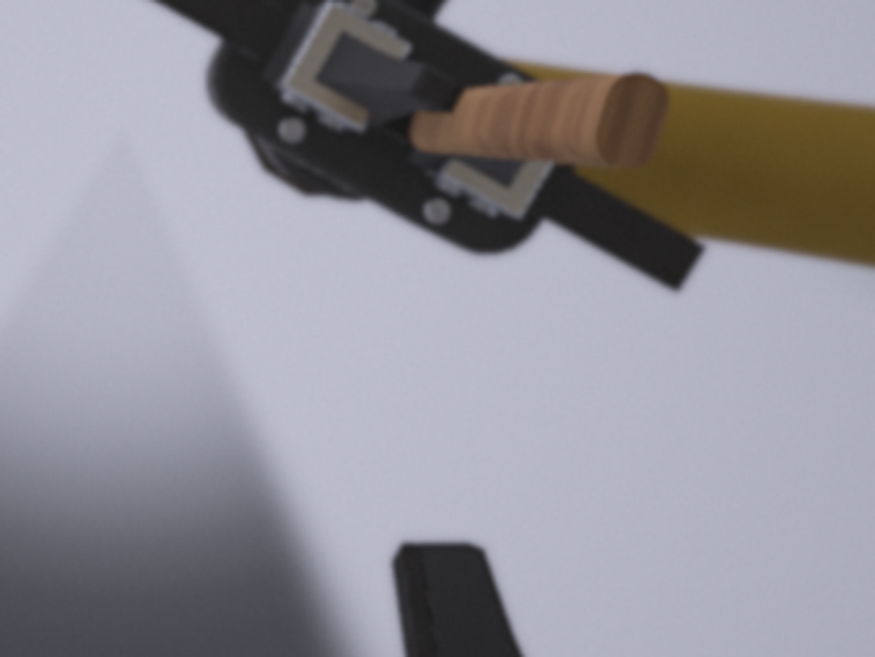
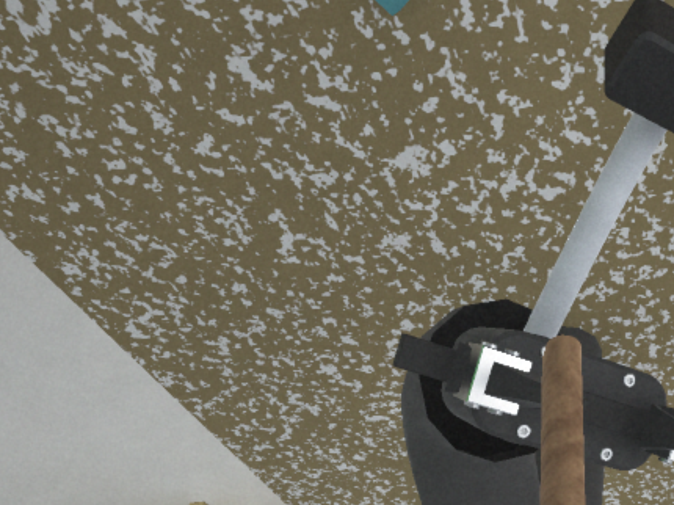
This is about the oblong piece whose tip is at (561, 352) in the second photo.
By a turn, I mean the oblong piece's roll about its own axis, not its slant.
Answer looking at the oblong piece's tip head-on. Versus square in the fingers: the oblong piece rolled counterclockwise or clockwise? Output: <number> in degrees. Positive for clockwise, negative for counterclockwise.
-14
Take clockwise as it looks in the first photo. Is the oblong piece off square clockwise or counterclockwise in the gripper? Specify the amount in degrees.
counterclockwise, 14 deg
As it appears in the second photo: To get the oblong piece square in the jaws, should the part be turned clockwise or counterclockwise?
counterclockwise
